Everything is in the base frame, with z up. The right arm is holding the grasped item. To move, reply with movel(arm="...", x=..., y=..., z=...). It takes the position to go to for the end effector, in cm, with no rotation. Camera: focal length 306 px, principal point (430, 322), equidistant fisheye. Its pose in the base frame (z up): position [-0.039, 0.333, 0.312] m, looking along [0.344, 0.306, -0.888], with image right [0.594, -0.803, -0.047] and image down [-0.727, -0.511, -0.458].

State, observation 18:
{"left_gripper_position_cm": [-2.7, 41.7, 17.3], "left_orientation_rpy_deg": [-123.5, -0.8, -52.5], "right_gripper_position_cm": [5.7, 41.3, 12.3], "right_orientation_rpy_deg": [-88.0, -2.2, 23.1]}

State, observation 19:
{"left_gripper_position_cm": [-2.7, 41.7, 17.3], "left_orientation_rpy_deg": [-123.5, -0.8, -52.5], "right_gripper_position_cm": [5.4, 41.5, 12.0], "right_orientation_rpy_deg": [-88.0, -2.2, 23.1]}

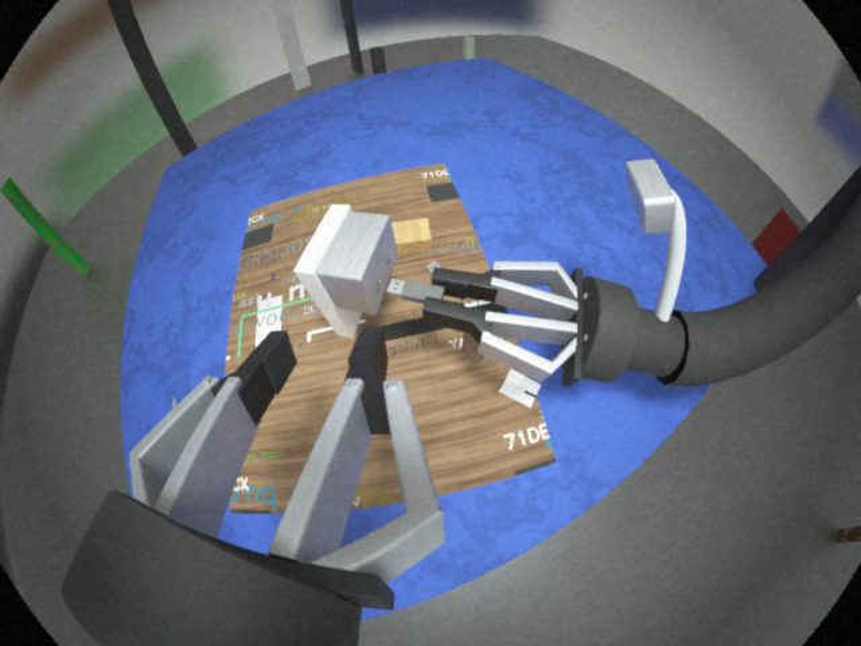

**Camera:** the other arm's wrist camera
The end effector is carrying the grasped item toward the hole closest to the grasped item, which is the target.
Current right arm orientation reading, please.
[-88.0, -2.2, 23.1]
